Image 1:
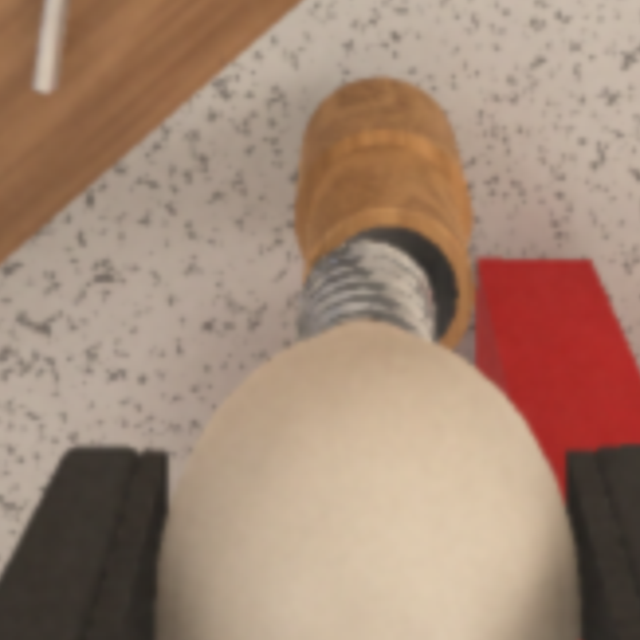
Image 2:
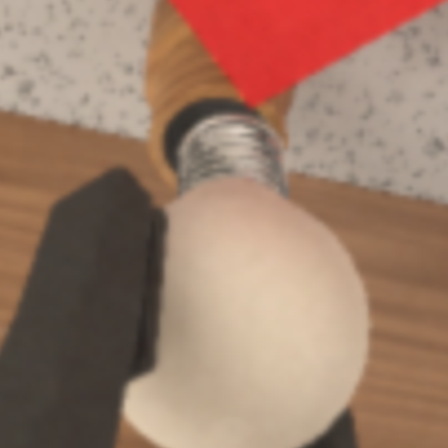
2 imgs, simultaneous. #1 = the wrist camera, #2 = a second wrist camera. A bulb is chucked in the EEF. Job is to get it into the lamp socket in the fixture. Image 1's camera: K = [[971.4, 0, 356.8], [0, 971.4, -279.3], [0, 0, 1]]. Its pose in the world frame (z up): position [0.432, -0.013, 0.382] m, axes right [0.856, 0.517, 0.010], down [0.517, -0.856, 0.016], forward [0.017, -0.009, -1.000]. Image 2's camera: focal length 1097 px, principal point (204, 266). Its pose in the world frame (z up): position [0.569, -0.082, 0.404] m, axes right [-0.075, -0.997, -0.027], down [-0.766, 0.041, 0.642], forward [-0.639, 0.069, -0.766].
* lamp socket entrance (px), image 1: (388, 294)
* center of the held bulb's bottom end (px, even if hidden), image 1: (365, 303)
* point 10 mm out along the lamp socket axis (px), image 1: (392, 347)
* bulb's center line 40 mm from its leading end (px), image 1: (367, 594)
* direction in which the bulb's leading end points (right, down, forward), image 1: [0.00, 0.00, 1.00]
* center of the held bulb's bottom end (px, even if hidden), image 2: (233, 156)
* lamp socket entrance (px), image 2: (217, 145)
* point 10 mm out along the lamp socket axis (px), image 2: (216, 183)
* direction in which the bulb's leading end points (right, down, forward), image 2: [0.03, -0.66, 0.75]
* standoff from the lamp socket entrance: 0.3 mm
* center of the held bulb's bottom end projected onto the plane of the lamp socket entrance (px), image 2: (233, 155)
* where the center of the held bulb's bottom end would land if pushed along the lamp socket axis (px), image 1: (365, 302)
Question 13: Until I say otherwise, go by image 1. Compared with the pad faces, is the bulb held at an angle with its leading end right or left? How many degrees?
0 degrees
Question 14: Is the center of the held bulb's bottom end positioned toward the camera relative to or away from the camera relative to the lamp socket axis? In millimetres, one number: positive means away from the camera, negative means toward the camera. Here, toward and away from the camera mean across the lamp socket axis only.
0.8
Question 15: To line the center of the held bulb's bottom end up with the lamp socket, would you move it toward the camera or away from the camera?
toward
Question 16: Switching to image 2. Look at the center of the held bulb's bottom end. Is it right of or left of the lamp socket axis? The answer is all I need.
right
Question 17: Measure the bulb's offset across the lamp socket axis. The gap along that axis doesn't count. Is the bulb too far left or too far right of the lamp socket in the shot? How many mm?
Right, 2.4 mm
